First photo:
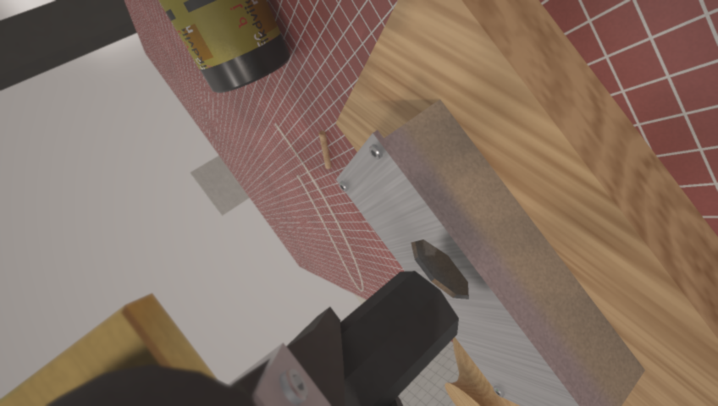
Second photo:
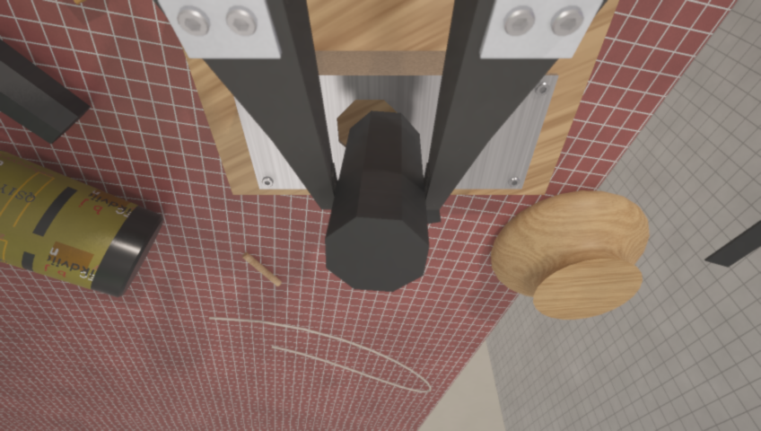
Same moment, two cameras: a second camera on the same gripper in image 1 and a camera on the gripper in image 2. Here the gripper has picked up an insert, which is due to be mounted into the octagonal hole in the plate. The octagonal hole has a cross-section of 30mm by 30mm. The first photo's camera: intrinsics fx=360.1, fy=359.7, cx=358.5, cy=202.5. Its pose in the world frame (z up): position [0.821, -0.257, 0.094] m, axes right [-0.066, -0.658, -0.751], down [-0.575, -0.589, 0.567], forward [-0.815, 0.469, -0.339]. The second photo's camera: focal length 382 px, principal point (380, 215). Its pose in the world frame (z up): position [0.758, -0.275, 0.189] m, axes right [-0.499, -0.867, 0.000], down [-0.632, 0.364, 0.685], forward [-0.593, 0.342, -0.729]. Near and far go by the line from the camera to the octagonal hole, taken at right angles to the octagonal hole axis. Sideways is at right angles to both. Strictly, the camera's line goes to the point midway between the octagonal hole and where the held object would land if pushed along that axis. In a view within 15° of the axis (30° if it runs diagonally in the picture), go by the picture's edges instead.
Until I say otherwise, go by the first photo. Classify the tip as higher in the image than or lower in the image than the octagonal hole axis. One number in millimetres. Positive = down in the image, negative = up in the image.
6.1

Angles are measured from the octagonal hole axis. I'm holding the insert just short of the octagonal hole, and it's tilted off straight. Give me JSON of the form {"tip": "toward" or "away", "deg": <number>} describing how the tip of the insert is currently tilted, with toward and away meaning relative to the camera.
{"tip": "away", "deg": 5}

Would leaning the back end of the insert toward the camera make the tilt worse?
Yes

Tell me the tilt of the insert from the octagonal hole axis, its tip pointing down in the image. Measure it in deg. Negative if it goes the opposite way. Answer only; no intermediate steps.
1
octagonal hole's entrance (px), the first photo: (438, 269)
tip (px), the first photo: (427, 301)
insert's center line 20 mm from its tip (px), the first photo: (392, 335)
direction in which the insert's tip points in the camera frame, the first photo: [0.75, -0.52, 0.41]
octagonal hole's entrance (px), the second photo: (370, 130)
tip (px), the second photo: (383, 144)
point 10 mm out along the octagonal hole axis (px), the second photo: (369, 142)
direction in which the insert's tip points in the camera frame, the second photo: [0.04, -0.63, 0.78]
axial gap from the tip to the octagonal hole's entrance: 12.5 mm
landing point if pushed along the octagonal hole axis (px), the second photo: (383, 129)
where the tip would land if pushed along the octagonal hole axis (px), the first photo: (448, 281)

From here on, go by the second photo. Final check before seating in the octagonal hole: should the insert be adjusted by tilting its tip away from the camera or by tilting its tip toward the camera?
It should be adjusted by tilting its tip 4° toward the camera.

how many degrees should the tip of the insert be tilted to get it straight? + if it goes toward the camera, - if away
+4°

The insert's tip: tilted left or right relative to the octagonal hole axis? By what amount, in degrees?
2° right

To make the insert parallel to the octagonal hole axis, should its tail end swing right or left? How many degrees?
2° right

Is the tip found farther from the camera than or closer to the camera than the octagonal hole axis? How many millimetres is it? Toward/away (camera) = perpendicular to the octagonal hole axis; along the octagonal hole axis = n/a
0.7 mm closer
